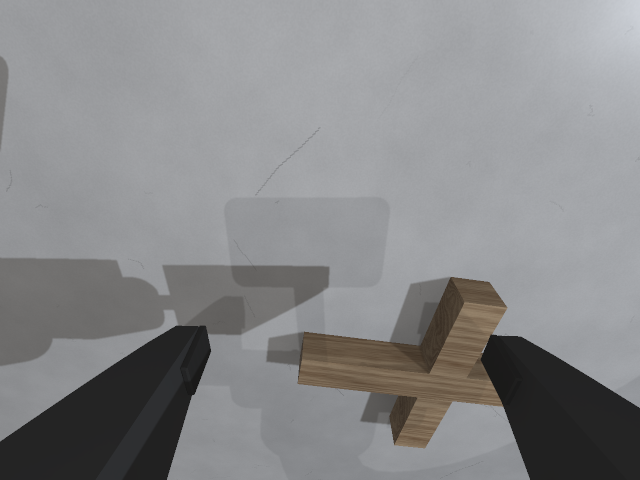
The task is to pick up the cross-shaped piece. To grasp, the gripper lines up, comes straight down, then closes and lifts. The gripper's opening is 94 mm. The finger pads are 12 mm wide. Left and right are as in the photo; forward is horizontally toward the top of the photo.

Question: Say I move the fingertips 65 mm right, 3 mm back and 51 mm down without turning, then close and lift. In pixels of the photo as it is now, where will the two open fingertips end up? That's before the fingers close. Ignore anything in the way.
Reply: (378, 262) and (574, 268)

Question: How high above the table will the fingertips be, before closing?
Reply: 6 mm

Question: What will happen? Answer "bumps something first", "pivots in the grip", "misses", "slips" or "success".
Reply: misses

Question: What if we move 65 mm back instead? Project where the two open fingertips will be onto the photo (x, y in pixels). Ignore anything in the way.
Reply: (234, 442) and (446, 449)

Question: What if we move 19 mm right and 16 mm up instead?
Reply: (257, 380) and (574, 390)
